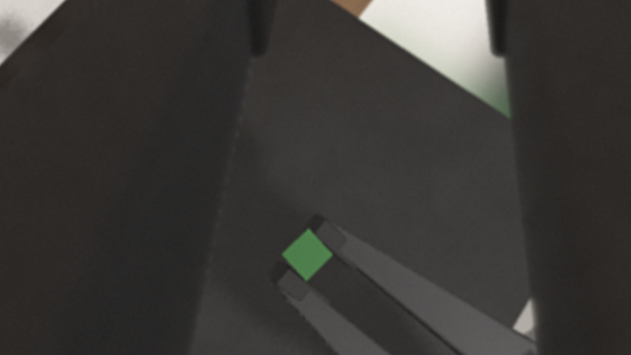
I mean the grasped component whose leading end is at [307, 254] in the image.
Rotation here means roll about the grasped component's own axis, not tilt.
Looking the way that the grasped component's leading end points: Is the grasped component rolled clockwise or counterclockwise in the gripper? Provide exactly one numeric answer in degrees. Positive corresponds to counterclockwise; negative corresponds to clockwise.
8
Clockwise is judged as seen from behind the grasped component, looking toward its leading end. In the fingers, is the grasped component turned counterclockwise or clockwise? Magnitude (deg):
Counterclockwise, 8 degrees
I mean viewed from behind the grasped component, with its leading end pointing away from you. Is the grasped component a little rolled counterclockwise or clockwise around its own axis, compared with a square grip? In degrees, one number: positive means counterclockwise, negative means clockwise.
8
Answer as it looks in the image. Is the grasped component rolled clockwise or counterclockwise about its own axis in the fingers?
Clockwise
